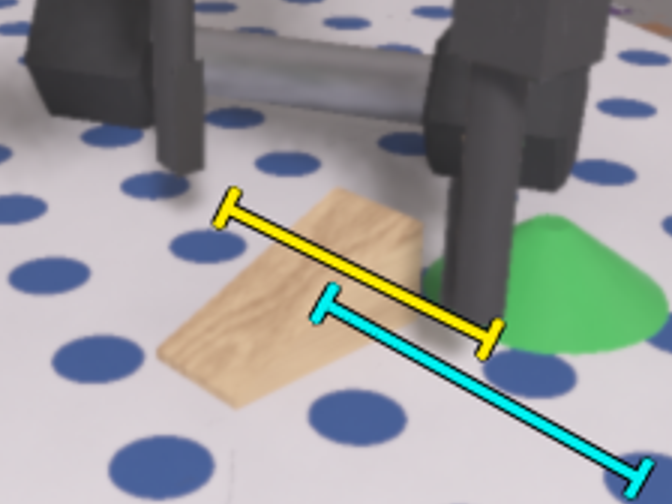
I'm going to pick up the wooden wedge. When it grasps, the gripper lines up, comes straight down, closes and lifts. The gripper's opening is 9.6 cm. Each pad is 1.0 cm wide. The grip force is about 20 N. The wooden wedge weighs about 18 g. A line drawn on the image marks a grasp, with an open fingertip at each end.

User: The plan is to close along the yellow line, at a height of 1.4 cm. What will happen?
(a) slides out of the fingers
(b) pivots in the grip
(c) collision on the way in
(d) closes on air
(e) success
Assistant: e
